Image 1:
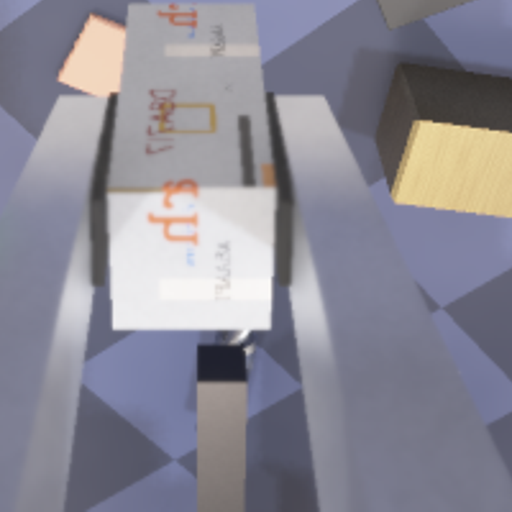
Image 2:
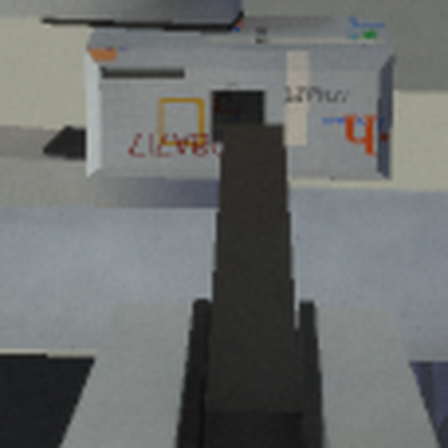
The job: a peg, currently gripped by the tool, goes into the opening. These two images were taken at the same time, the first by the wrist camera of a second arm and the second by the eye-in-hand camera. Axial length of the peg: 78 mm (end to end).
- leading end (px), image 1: (221, 362)
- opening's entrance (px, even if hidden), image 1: (193, 223)
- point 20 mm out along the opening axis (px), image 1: (193, 326)
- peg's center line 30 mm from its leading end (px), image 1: (220, 493)
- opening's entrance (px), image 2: (237, 117)
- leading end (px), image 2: (253, 153)
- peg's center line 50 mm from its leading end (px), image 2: (252, 313)
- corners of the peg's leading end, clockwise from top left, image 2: (222, 123), (284, 124), (283, 183), (222, 181)
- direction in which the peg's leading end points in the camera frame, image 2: [0.01, -0.23, 0.97]
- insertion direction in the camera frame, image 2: [0.01, -0.23, 0.97]
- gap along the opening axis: 30.0 mm
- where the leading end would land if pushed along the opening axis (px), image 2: (254, 88)
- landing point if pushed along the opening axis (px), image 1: (223, 212)
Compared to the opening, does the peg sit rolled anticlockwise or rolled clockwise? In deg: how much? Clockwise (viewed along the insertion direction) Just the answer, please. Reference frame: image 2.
0 degrees
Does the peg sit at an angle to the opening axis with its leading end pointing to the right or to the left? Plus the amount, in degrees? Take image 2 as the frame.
0 degrees
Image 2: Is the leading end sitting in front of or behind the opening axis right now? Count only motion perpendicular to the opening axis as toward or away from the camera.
in front
